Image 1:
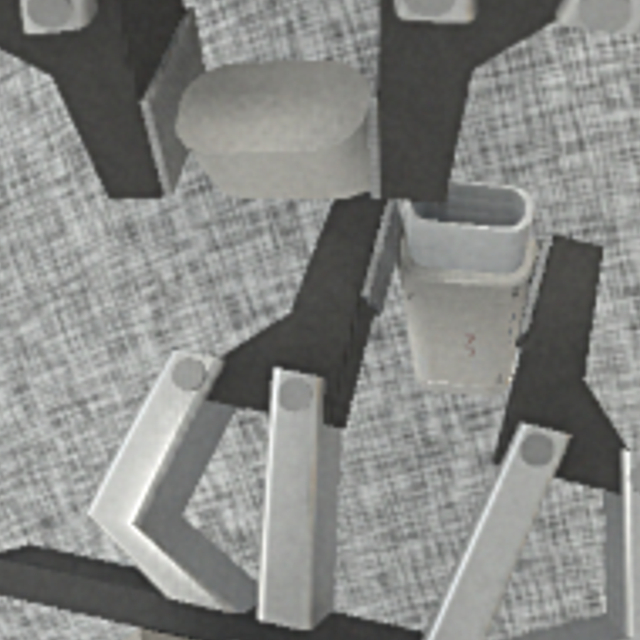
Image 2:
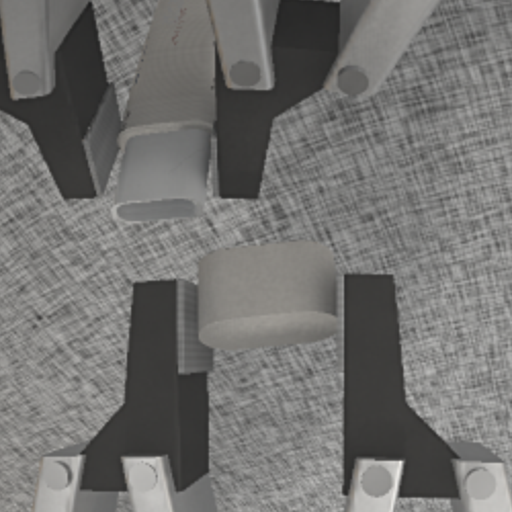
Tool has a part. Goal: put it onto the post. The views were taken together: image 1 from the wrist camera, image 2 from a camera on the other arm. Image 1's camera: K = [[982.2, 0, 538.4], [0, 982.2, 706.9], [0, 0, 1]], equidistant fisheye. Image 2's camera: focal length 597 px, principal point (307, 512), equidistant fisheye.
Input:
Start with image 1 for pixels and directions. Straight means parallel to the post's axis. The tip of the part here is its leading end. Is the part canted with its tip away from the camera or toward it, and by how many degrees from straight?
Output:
Tip toward the camera, 1.9°
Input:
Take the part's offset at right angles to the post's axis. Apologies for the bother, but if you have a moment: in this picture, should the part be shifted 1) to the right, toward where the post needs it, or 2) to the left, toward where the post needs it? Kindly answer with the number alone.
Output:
1
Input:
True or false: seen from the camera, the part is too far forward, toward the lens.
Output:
False
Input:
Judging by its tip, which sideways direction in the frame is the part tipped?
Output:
Right
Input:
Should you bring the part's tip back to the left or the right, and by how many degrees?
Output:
The left, 6.0°
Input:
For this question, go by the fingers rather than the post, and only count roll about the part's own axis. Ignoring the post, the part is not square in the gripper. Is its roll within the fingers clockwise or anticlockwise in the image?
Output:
Clockwise
